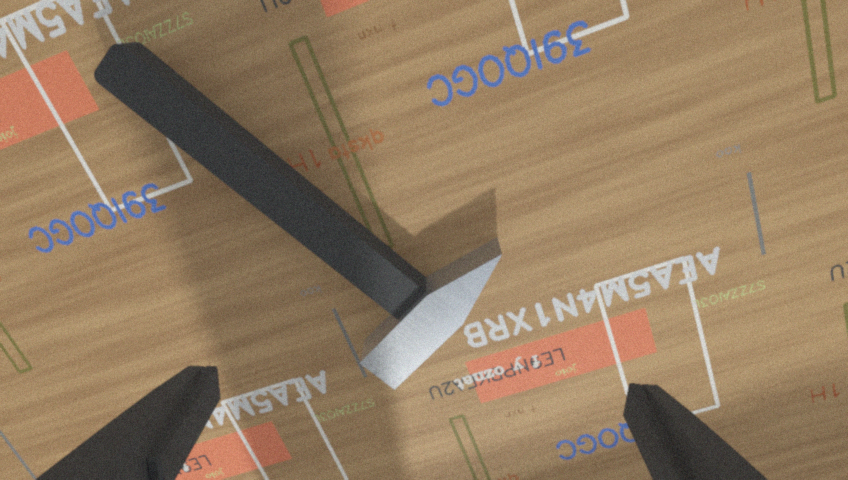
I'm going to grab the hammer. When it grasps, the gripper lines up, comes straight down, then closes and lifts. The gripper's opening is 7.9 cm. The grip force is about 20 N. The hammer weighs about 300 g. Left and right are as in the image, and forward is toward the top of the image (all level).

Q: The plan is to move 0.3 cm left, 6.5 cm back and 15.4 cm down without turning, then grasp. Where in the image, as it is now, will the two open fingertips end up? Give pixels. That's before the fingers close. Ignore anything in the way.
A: (340, 309) and (507, 316)

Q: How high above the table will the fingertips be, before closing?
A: 1.9 cm

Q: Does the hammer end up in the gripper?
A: Yes

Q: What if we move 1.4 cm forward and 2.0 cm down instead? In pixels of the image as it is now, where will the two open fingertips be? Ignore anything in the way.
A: (242, 274) and (606, 289)

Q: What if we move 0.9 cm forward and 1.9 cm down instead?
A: (244, 295) and (604, 309)
